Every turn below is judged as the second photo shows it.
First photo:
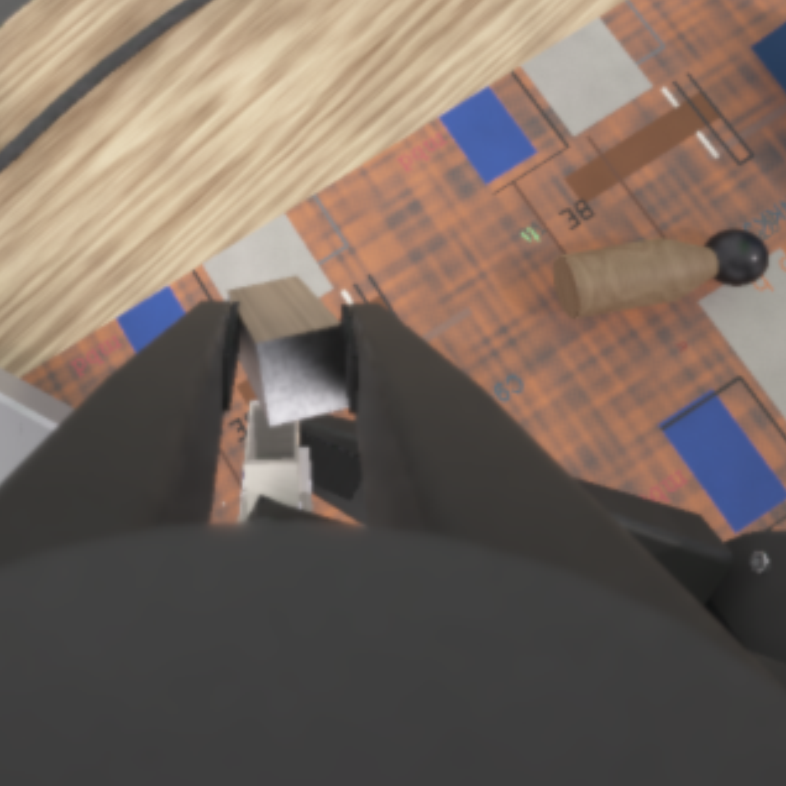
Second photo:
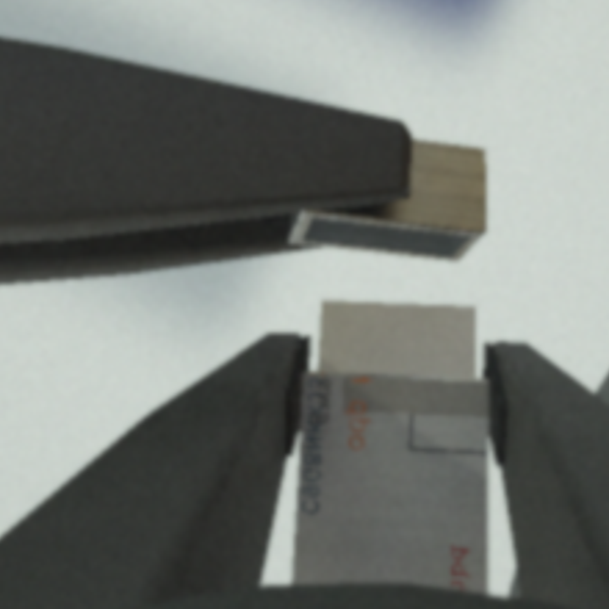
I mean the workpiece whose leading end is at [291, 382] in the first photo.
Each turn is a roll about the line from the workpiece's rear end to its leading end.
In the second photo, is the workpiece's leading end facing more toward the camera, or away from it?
Toward

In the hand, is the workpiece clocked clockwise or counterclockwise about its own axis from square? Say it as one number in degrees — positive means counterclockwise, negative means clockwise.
-14

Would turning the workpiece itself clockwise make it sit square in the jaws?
No

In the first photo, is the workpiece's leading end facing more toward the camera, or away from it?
Away
